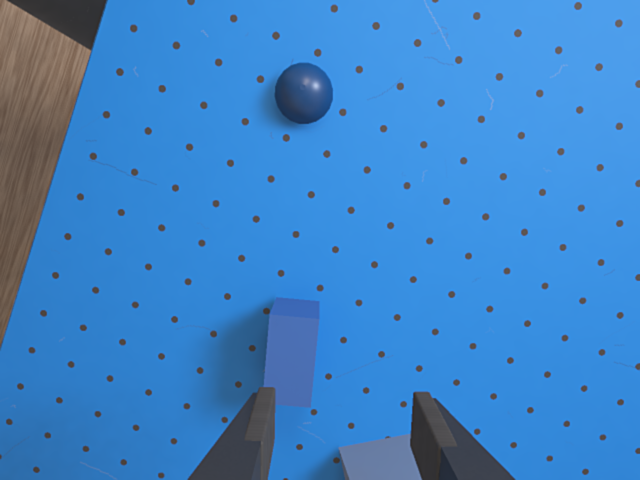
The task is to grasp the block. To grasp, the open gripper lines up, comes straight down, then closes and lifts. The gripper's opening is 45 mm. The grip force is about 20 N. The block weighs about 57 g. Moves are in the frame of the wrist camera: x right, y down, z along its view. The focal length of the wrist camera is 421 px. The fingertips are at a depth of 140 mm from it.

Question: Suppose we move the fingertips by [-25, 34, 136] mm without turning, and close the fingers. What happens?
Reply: It's held firmly, and lifts cleanly.

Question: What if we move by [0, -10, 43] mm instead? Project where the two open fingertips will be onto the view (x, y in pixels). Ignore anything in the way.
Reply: [286, 350] and [390, 353]

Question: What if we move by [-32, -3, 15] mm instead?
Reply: [193, 390] and [316, 394]
